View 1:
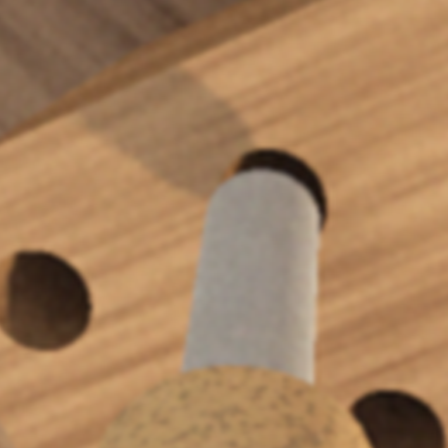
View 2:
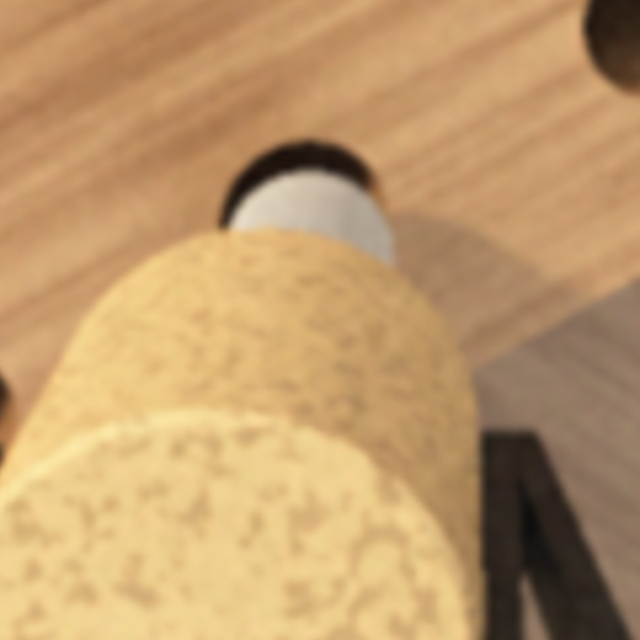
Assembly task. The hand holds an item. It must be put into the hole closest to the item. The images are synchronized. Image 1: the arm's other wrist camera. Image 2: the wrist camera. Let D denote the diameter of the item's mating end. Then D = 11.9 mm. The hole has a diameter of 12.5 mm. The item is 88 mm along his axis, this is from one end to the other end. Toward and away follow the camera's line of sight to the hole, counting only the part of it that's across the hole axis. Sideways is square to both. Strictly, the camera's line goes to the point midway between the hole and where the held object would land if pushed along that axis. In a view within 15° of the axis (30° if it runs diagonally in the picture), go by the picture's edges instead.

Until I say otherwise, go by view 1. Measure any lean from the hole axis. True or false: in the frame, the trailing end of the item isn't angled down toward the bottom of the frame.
False
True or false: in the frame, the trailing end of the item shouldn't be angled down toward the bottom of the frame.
True
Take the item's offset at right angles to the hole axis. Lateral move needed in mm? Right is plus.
-0.8 mm
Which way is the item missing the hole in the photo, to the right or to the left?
It's missing it to the right.
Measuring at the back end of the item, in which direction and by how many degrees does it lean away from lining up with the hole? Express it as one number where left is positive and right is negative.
-12°
